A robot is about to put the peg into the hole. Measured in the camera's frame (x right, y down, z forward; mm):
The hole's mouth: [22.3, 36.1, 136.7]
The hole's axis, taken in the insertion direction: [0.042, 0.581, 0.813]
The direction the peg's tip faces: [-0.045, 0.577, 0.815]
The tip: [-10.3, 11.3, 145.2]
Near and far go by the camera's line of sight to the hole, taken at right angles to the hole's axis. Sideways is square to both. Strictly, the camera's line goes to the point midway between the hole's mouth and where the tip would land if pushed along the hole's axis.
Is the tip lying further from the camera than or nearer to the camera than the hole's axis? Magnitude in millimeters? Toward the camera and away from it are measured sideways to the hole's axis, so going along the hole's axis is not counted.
24.8 mm further
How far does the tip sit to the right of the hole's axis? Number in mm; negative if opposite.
-32.5
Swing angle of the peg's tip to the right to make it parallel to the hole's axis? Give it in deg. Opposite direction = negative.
5
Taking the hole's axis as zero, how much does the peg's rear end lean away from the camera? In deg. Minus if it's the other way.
0
